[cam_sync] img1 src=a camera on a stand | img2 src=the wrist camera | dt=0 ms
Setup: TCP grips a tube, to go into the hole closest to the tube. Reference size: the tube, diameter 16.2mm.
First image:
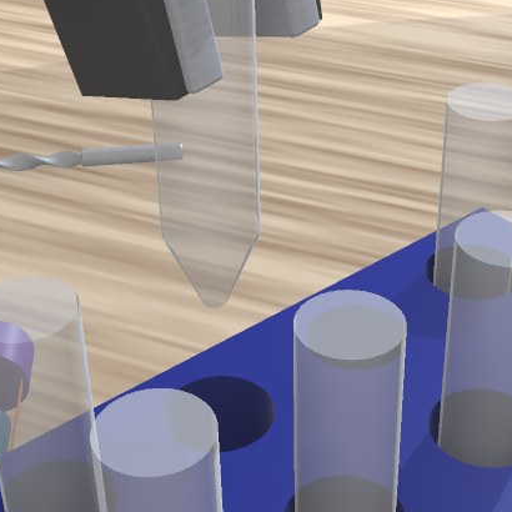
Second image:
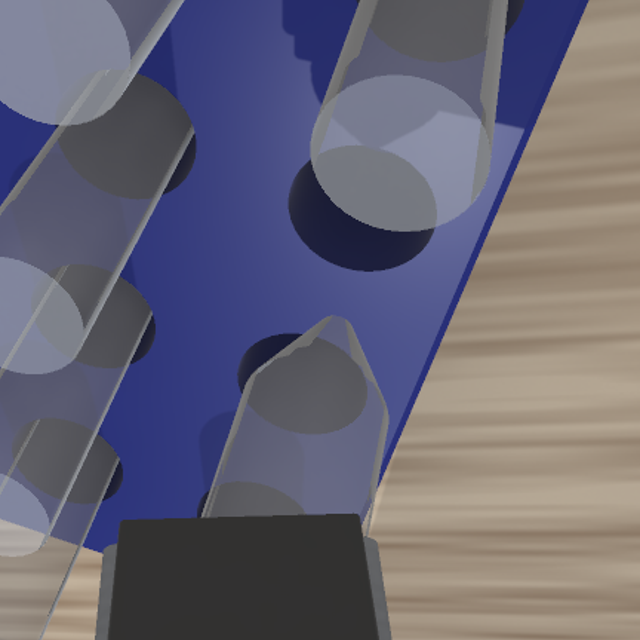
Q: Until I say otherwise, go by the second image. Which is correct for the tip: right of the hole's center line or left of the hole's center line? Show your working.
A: Tip at (336,329), hole at (361,210)
Gap along the axis ≈ 24.2 mm
Pushed straight in, it lands at (364,217)
Its miss has a component of 5.0 px right
Scale that way ≈ 7.46 px/mm
Offset = 5.0 / 7.46 = 0.7 mm
Final answer: Right
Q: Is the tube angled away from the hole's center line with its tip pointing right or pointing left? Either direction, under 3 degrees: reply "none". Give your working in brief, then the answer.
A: Tip at (336,329)
20 mm back along its center line: (305,447)
If it were straight, that would be at (305,447)
The difference has a component of 0.0 px left
At about 9.57 px/mm, that's 0.0 / 9.57 = 0.0 mm
Its back end leans asin(0.0 / 20) = 0° that way
Final answer: none
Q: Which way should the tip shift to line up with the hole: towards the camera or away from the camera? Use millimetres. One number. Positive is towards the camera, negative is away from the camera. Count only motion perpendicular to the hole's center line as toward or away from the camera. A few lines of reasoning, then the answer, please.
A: The second image: tip at (336,329), hole at (361,210)
The first image: tip at (215,300), hole at (219,412)
Let g be the gap along the axis, d the offset away from the second image's camera, and s the offset to the right in the second image
s ≈ 0.7 mm
In the second image it looks 14.3 mm out along the axis: 0.56 g + 0.83 d = 14.3
In the first image it looks 0.4 mm across the axis (right is positive): 0.78 d - 0.62 s = 0.4
Solving: g = 24.0 mm, d = 1.1 mm
Final answer: 1.1
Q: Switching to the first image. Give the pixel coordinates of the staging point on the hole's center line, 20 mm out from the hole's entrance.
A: (214,324)
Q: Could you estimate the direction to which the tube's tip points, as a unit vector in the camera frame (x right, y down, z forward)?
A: [0.01, 0.84, 0.54]
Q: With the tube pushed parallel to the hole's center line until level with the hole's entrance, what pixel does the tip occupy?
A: (220,408)
